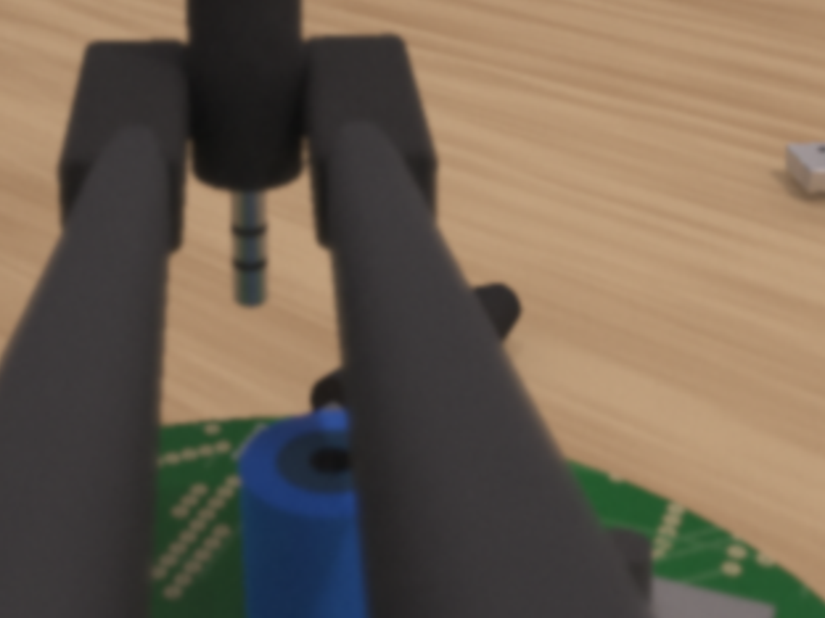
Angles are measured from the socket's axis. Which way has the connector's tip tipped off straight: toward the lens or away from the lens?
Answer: Away from the lens, by 2°.
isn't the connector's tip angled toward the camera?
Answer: no
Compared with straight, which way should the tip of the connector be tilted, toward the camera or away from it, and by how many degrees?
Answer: Toward the camera, 2°
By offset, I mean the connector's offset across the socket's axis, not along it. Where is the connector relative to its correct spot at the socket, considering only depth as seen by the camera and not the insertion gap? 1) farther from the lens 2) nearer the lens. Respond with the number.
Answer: 1
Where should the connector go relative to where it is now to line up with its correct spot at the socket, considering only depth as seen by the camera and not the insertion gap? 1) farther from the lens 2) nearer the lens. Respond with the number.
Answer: 2
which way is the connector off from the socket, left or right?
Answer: left
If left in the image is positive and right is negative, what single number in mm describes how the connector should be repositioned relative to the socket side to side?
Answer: -6 mm
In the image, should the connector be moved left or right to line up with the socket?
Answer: Right
